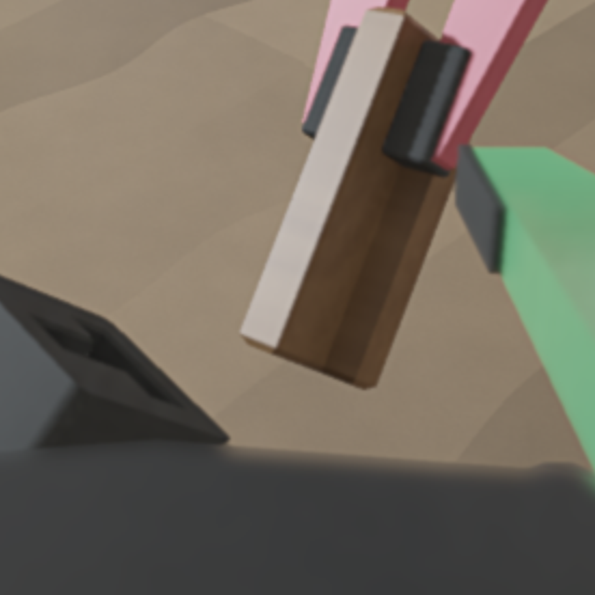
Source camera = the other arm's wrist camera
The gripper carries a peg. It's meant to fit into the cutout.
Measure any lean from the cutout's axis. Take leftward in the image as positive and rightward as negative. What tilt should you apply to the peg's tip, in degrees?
13.0°

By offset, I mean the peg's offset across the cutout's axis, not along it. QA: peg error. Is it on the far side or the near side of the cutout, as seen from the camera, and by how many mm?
Far side, 21.8 mm

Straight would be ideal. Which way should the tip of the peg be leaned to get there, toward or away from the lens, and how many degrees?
Away from the lens, 8.6°

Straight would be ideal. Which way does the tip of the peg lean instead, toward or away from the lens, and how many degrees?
Toward the lens, 8.6°

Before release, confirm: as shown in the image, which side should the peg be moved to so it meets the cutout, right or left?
Left

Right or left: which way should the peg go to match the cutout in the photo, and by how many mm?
Left, 23.9 mm

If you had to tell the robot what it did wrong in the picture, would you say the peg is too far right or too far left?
I'd say it's too far right.
